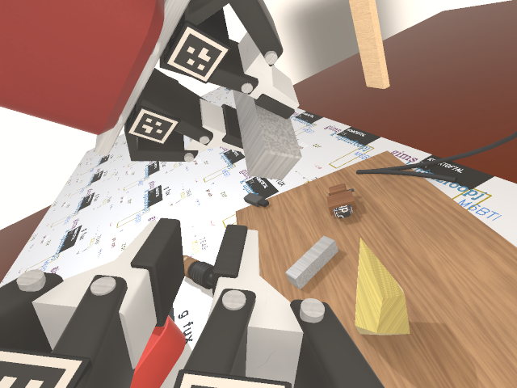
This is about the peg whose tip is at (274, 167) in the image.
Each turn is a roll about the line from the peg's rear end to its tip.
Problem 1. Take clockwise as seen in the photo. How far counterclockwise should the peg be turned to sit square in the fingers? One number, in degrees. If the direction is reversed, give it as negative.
-13
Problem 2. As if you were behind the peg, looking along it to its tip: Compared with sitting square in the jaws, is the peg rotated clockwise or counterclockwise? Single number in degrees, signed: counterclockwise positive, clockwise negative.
-13
